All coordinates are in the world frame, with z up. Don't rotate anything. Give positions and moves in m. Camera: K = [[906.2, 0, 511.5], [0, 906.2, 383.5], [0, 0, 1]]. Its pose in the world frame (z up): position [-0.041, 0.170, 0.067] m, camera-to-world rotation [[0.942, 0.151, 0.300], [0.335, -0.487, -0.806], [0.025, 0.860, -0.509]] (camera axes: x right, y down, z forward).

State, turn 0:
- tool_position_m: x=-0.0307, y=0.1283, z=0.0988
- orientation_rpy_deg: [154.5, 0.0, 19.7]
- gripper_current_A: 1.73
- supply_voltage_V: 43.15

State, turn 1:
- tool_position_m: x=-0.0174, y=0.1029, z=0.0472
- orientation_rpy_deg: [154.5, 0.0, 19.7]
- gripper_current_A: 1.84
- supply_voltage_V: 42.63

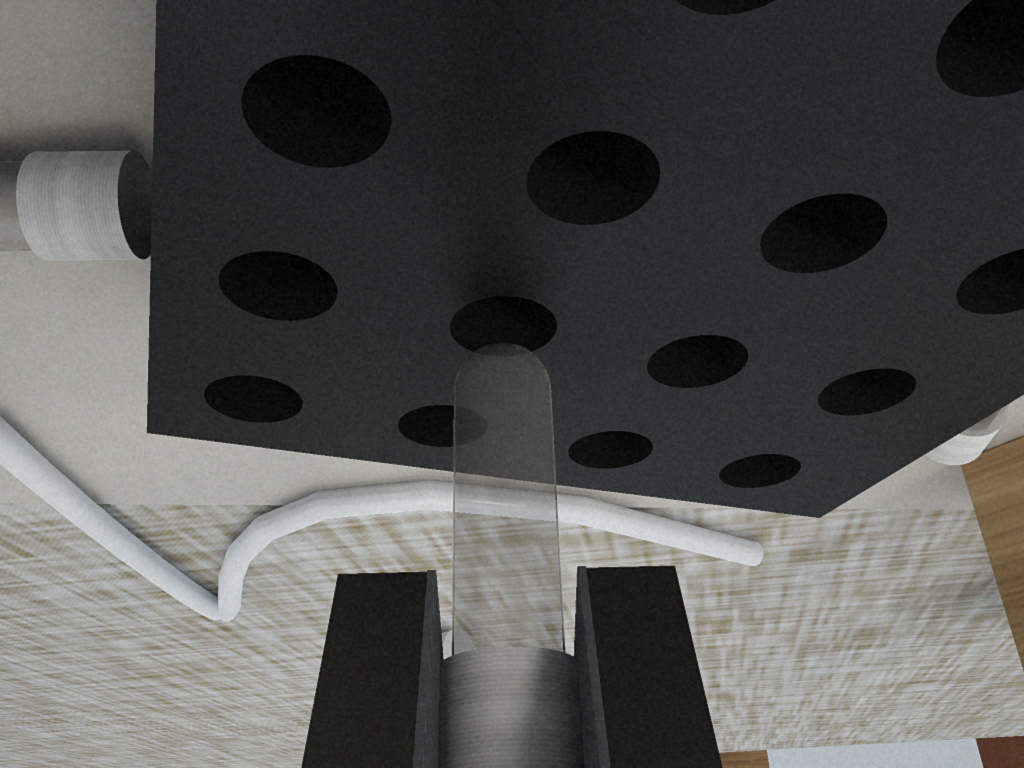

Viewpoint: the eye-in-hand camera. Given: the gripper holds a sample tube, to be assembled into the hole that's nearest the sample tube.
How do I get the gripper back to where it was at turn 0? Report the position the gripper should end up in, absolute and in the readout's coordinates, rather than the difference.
x=-0.0307, y=0.1283, z=0.0988
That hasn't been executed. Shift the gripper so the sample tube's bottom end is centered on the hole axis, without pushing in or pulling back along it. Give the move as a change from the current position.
x=0.0000, y=0.0007, z=0.0000
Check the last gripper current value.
1.84 A
